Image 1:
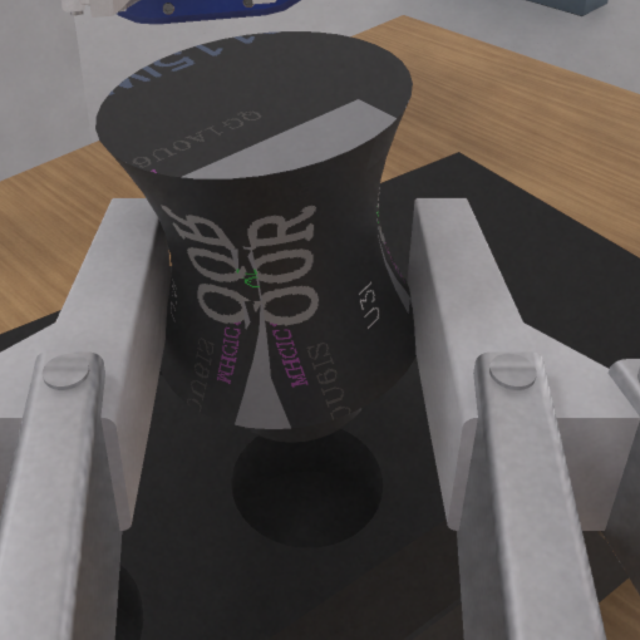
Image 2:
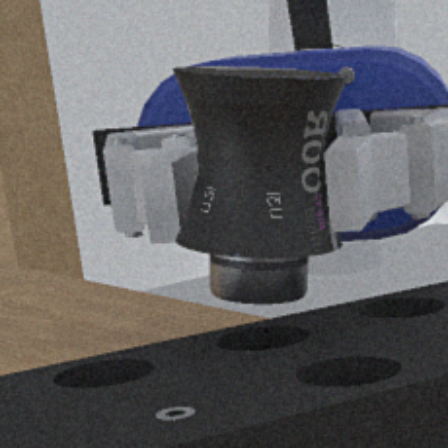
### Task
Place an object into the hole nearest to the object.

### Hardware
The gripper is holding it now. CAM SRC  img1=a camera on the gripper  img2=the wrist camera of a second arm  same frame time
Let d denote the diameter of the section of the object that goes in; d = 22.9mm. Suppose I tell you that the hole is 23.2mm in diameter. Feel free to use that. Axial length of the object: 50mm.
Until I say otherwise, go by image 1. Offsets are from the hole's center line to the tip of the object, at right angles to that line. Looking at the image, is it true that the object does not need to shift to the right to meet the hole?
No
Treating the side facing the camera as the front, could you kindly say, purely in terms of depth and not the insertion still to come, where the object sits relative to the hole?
Behind it
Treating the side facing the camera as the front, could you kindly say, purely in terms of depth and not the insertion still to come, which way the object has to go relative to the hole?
Toward the front
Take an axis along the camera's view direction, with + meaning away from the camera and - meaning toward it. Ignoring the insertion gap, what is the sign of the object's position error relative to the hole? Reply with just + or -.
+
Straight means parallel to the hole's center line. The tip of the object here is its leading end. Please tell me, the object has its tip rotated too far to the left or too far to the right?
Too far to the right.
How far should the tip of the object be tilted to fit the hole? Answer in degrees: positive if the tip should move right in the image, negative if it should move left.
-7°
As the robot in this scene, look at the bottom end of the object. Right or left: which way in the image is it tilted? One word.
right
